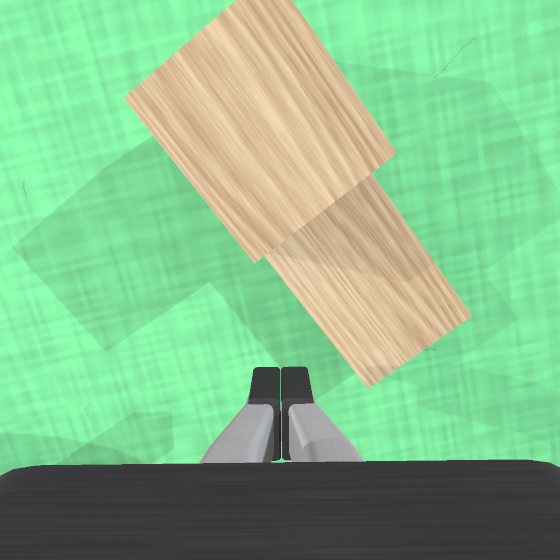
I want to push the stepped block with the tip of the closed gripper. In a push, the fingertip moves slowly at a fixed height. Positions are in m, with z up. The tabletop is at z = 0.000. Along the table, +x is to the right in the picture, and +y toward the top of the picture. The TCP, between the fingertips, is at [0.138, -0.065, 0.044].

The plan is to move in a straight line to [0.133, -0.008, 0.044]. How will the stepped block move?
It slides, and turns clockwise by about 15° (seen from above).

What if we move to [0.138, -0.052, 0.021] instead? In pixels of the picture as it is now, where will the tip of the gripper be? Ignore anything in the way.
[280, 332]

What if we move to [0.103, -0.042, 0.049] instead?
[165, 329]

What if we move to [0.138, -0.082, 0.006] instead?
[280, 385]
